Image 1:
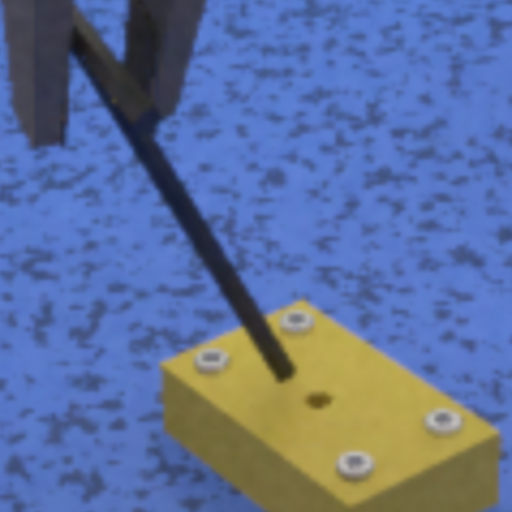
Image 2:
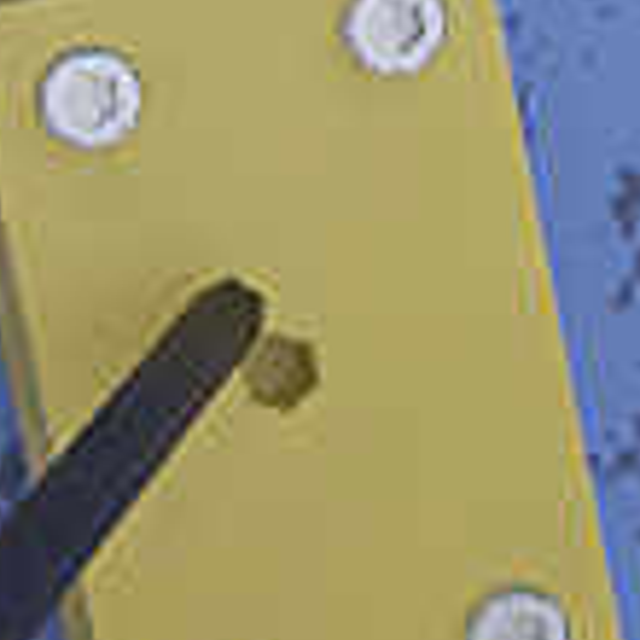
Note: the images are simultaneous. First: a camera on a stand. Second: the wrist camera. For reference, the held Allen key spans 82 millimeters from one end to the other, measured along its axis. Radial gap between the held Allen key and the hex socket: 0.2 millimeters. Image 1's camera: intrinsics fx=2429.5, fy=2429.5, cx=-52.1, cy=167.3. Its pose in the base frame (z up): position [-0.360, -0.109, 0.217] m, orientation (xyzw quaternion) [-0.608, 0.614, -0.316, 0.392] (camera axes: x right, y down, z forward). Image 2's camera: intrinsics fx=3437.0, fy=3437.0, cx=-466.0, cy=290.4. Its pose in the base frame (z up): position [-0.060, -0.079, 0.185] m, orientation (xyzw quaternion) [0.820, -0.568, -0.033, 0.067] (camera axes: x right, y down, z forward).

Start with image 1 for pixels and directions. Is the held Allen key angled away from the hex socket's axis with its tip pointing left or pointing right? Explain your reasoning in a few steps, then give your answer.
Tip at [285, 373]
50 mm back along its center line: [150, 155]
If it were straight, that would be at [274, 64]
The difference has a component of 124.3 px left
At about 7.65 px/mm, that's 124.3 / 7.65 = 16.2 mm
Its back end leans asin(16.2 / 50) = 19° that way, so its tip points right
Answer: Right
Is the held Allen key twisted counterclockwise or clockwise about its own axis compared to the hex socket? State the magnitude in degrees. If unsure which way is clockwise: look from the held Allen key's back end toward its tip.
13 degrees clockwise
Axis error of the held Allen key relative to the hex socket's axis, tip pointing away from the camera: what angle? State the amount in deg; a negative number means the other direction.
18
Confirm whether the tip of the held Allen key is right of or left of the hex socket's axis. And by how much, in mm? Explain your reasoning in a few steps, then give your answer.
Tip at [285, 373], hex socket at [318, 399]
Gap along the axis ≈ 3.2 mm
Pushed straight in, it lands at [285, 391]
Its miss has a component of 32.5 px left
Scale that way ≈ 7.05 px/mm
Offset = 32.5 / 7.05 = 4.6 mm
Answer: 4.6 mm left
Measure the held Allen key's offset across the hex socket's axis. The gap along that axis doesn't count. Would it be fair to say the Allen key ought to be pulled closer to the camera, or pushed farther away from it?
pulled
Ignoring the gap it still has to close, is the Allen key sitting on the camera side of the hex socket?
No
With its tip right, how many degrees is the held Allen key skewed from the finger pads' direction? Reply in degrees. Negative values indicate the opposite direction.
25
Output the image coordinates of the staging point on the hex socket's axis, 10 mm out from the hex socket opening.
[317, 341]
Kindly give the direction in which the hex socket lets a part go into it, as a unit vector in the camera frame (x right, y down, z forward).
[0.10, 0.86, 0.49]
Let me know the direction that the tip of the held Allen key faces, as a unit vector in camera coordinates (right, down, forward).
[0.44, 0.62, 0.65]
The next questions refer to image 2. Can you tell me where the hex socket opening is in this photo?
[280, 373]
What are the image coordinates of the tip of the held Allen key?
[231, 310]
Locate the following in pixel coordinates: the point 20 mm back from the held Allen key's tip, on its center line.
[135, 431]
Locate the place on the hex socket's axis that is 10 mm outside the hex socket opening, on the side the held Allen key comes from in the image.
[329, 408]
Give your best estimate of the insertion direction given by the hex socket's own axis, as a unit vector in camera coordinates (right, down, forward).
[-0.02, -0.15, 0.99]
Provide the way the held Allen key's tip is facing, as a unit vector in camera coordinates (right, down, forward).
[0.40, -0.27, 0.88]
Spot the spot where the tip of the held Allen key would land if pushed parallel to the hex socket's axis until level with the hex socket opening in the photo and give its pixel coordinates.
[217, 301]
